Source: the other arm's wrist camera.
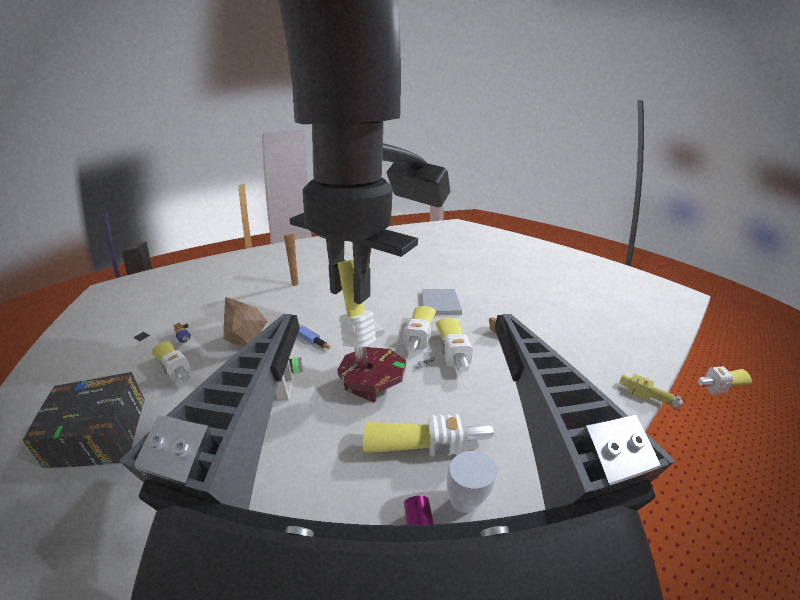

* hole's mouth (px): (366, 366)
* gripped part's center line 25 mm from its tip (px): (358, 336)
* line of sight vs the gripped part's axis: 67°
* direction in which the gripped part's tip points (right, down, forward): [0.09, 0.98, 0.19]
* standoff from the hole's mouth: 1.2 mm
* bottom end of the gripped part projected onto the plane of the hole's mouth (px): (362, 365)
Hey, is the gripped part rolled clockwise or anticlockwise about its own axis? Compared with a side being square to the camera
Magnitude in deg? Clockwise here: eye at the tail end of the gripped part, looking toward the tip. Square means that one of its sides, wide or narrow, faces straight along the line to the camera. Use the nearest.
Hard to tell from this view: probably between 53° clockwise and 23° clockwise. A closer look or another angle would help.
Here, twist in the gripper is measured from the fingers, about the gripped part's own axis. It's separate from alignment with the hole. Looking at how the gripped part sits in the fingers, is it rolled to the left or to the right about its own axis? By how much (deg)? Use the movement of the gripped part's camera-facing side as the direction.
Can't tell exactly from this view: probably between 15° left and 15° right. I'd look again from closer, or from another side.
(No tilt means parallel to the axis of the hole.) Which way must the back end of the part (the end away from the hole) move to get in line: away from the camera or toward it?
Toward it
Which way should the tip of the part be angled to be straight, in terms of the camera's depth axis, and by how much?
Away from the camera, 12°
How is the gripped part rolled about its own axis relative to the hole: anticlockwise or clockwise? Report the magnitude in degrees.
Can't tell exactly from this view: somewhere between 13° clockwise and 17° anticlockwise. I'd look again from closer, or from another side.
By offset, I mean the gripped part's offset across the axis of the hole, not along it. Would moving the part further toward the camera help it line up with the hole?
Yes
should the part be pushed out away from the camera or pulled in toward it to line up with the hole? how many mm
pulled in toward the camera, 3.0 mm
